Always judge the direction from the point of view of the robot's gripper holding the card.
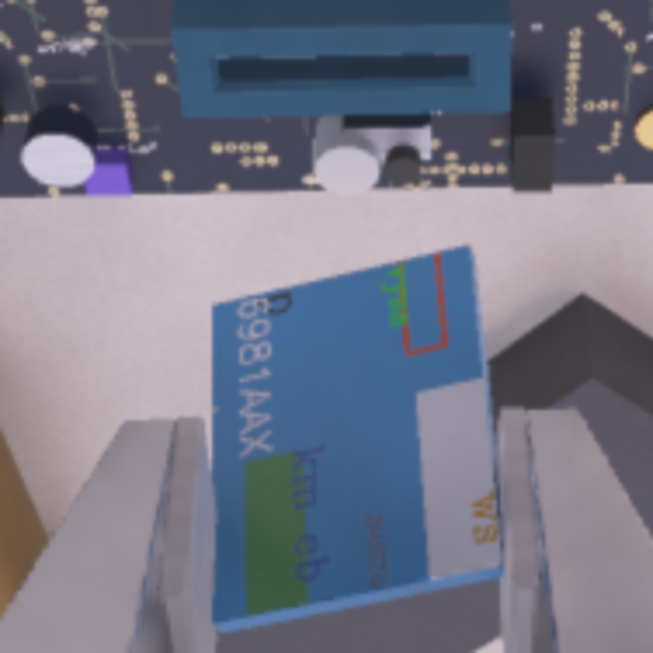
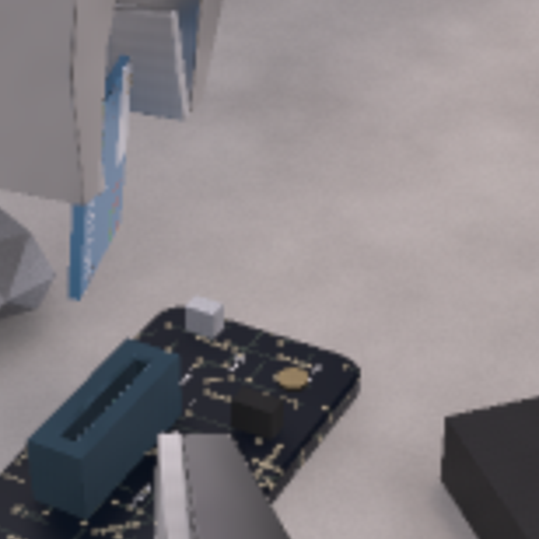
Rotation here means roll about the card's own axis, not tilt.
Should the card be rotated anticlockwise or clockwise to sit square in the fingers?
clockwise
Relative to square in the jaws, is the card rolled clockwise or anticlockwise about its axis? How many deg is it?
anticlockwise, 16°
